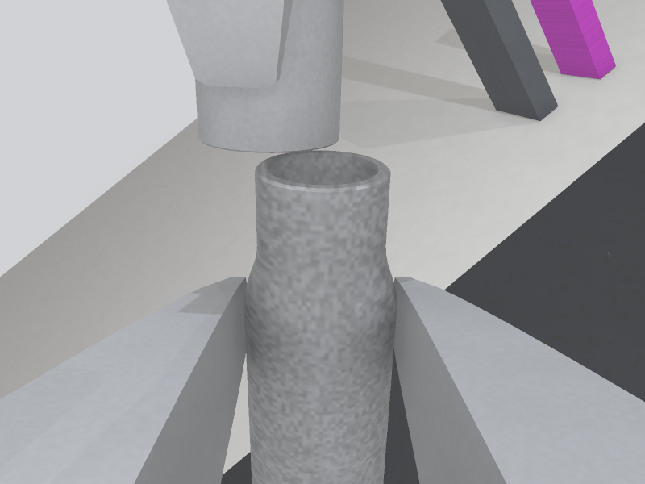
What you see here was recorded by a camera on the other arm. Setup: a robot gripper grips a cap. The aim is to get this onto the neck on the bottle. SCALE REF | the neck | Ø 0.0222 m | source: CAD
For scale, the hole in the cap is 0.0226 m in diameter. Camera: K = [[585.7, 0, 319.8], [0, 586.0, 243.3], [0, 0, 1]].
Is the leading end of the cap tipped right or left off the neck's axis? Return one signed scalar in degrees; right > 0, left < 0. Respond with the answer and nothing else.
-0.5
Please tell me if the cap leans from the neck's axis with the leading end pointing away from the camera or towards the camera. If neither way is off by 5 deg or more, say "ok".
ok
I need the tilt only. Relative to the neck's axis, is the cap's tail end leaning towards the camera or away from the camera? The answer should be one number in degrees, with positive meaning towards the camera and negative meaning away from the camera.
-2.7
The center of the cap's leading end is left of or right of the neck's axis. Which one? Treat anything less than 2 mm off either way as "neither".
Left
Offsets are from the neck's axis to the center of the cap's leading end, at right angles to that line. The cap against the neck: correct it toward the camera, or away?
toward the camera
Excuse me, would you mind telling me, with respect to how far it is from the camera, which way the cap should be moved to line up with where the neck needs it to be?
Nearer the camera
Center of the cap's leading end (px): (269, 137)
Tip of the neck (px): (322, 167)
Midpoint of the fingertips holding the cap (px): (259, 74)
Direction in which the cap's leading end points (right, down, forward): [-0.02, 0.93, 0.36]
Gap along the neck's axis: 1 mm
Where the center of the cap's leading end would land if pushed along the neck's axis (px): (269, 144)
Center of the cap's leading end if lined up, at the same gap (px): (322, 159)
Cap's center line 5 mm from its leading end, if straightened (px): (268, 110)
